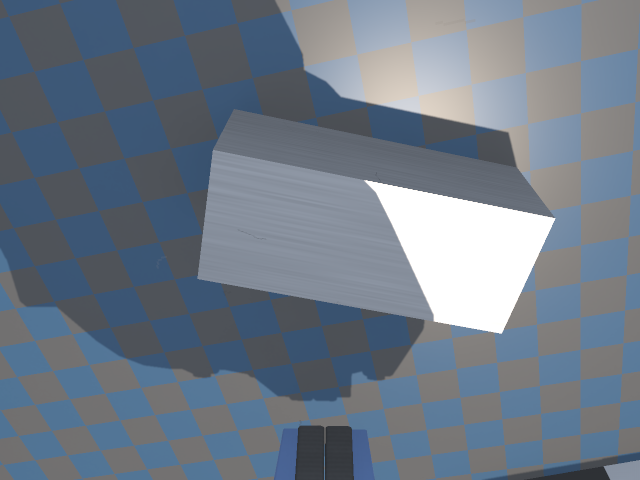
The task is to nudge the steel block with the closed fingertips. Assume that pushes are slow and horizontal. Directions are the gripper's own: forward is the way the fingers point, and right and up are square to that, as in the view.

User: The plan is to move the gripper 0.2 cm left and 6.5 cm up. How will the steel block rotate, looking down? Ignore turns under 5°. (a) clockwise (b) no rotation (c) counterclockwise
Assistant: a
